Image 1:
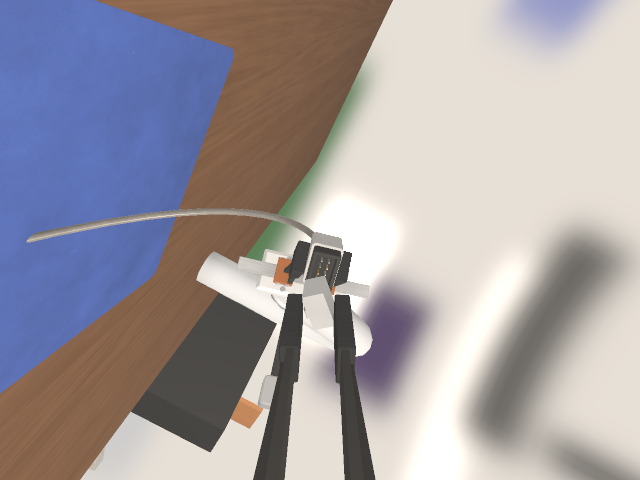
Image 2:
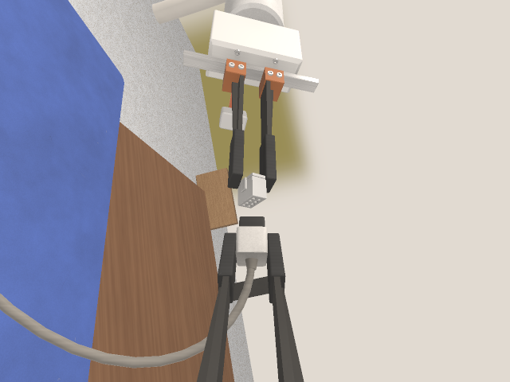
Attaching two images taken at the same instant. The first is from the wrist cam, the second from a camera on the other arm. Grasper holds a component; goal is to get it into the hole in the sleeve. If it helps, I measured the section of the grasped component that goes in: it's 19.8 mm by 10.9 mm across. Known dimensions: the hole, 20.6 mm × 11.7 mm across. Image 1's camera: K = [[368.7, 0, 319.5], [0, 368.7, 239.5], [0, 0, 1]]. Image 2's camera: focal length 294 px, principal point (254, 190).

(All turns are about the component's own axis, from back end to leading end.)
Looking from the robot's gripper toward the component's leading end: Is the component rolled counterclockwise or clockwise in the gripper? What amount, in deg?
18 degrees counterclockwise
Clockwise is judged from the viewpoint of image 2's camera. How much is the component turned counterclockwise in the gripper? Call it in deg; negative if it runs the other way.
-18
